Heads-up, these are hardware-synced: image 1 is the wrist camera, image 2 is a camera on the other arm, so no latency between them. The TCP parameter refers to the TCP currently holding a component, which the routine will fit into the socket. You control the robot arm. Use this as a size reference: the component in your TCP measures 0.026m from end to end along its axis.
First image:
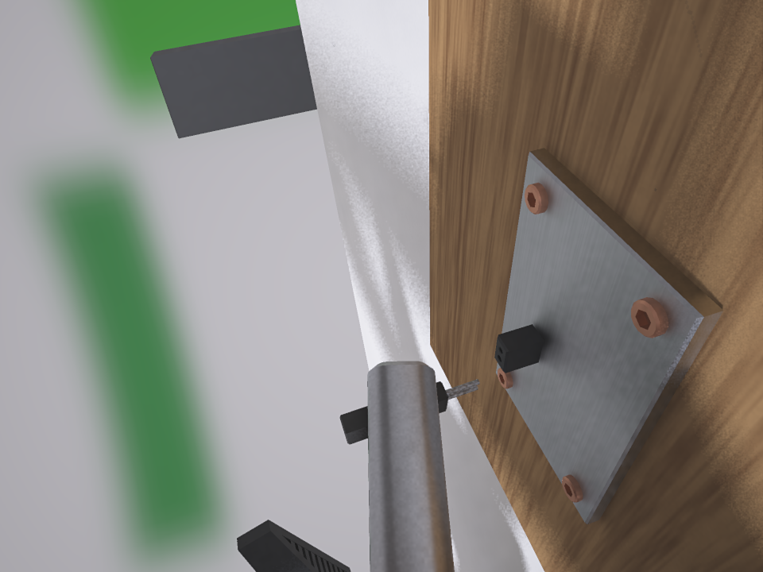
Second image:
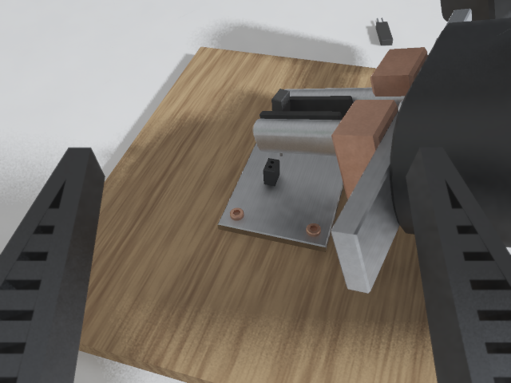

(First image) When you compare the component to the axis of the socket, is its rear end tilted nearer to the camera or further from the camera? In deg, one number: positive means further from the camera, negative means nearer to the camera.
2
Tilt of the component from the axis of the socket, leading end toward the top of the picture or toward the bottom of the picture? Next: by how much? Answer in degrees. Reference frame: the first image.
1° up
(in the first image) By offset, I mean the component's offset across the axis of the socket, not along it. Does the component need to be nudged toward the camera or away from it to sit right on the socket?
Away from it
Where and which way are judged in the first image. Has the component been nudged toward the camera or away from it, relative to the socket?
Toward it
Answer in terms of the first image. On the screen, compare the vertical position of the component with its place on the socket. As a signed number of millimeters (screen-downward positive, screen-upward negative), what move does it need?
-4 mm
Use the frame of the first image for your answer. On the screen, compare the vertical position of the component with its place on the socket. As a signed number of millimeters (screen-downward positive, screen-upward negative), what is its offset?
+4 mm
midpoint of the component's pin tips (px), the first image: [477, 384]
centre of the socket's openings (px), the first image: [500, 354]
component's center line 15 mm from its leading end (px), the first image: [401, 410]
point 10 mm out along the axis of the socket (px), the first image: [452, 369]
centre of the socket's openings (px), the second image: [271, 164]
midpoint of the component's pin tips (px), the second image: [282, 153]
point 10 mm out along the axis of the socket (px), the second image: [270, 143]
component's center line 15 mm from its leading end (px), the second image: [281, 121]
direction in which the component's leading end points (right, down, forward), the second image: [0.07, 0.66, 0.75]
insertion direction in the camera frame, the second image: [0.05, 0.69, 0.73]
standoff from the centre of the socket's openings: 7 mm
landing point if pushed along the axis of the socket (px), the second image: [283, 166]
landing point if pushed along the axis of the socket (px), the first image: [511, 373]
